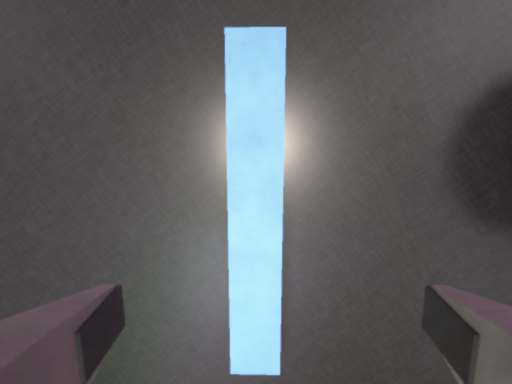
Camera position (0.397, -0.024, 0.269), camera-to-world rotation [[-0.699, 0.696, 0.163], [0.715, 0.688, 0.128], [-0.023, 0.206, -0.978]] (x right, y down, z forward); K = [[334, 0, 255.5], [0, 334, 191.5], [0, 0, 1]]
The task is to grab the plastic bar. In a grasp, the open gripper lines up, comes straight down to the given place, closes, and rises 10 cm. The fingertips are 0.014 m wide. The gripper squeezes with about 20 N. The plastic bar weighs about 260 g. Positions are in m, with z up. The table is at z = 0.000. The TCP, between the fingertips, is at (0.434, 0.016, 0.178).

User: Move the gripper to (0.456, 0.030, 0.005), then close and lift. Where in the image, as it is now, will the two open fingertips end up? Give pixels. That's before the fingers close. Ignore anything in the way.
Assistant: (205, 221) and (314, 220)

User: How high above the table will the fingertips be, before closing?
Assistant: 0.005 m

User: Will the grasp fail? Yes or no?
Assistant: No

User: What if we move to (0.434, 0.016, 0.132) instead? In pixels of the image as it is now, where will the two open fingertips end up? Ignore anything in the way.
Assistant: (166, 248) and (373, 248)
